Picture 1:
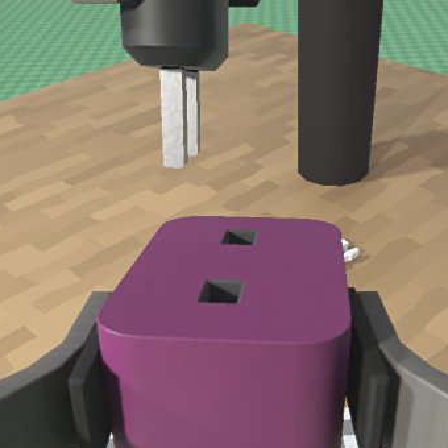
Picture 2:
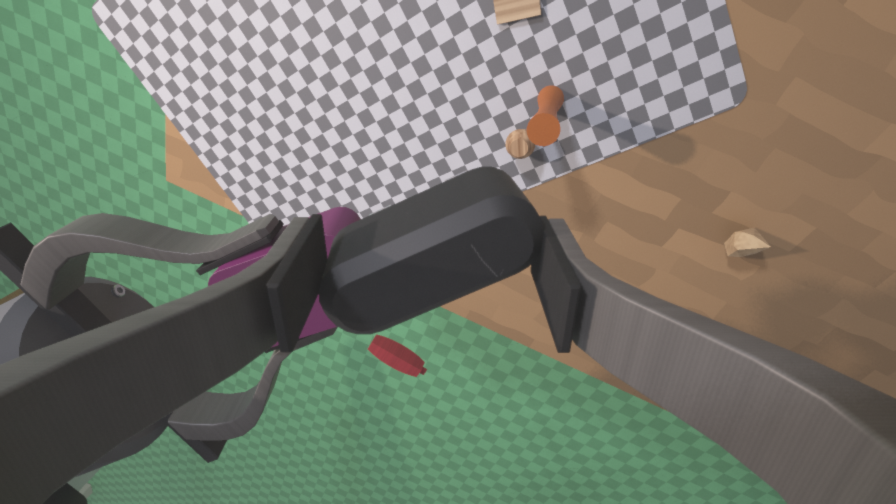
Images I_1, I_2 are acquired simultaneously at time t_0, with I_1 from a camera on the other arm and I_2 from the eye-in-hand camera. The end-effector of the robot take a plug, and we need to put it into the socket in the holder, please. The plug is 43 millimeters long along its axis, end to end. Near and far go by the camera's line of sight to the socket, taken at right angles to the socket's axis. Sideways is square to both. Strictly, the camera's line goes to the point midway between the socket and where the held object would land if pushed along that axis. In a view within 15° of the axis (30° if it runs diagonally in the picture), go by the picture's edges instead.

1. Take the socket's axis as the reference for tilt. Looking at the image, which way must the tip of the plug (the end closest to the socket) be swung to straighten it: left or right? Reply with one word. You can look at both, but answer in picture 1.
right
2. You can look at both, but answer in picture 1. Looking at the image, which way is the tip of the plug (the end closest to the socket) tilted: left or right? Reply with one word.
left
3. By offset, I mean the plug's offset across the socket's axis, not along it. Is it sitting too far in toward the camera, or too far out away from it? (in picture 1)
Too far out away from it
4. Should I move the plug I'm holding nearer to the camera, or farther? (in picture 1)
I should move it nearer.
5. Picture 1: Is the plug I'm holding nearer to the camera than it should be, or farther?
It's farther than it should be.
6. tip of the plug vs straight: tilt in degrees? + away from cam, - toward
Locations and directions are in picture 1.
-5°
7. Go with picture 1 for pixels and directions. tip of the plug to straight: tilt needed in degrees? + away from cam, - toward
+5°
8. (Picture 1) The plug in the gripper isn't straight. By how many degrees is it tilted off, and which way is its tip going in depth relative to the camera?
5°, tip toward the camera
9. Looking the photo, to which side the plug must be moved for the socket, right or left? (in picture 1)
Right
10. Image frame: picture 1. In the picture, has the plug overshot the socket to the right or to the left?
It has overshot to the left.
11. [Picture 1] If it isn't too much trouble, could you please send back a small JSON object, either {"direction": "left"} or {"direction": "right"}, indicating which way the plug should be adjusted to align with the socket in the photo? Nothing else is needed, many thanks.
{"direction": "right"}
